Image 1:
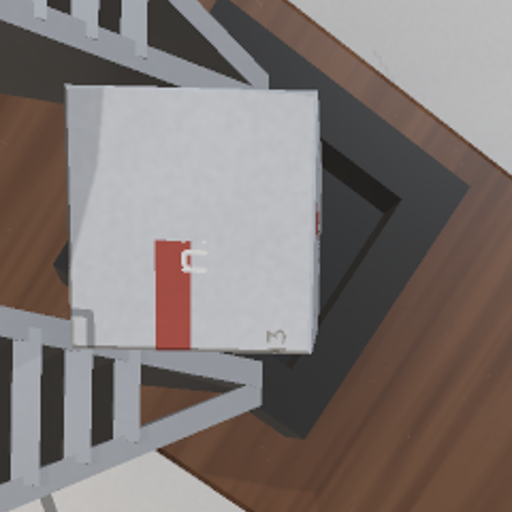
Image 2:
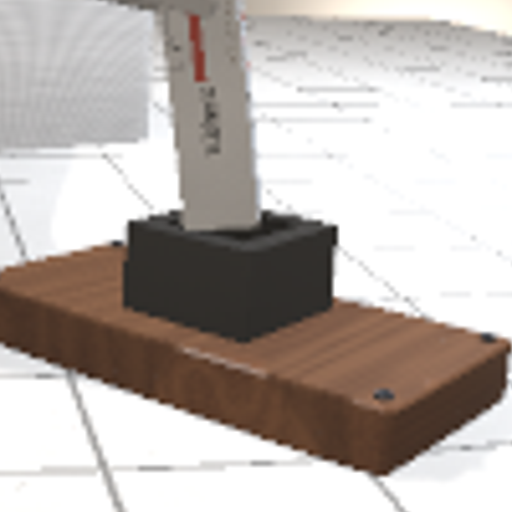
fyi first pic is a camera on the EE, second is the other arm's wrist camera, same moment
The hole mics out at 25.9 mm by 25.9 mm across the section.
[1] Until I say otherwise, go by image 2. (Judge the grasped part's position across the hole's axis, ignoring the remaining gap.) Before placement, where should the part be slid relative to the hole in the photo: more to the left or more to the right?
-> It should be slid more to the right.

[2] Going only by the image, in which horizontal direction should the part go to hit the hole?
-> Rightward

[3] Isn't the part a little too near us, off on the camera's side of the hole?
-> Yes

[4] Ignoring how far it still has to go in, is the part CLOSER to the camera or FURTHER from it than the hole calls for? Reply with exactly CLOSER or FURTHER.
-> CLOSER

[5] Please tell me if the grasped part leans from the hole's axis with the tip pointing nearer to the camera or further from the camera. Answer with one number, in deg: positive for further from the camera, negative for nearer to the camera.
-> 5

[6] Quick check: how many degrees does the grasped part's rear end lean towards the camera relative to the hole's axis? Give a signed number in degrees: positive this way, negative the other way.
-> 5

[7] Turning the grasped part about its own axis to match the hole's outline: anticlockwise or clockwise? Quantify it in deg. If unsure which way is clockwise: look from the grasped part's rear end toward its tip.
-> 33 deg clockwise

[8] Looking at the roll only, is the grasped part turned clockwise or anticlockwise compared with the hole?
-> Anticlockwise

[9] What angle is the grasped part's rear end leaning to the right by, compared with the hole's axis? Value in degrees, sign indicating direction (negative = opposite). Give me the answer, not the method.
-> -8

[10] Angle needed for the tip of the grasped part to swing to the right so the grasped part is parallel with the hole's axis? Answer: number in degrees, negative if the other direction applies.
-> -8
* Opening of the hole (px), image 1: [264, 225]
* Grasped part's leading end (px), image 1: [247, 250]
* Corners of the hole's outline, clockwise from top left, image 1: [235, 72], [402, 199], [291, 369], [124, 251]
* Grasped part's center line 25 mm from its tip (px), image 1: [233, 243]
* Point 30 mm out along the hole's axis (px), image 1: [292, 185]
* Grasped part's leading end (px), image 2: [223, 217]
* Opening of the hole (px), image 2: [233, 223]
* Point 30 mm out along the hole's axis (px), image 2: [240, 107]
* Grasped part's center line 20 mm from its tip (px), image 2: [216, 141]
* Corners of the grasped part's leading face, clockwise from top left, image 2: [190, 208], [262, 203], [259, 226], [183, 232]
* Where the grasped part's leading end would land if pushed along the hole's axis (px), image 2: [223, 226]
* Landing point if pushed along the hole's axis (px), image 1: [245, 252]

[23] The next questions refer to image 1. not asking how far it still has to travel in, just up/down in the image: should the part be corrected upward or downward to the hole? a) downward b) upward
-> b
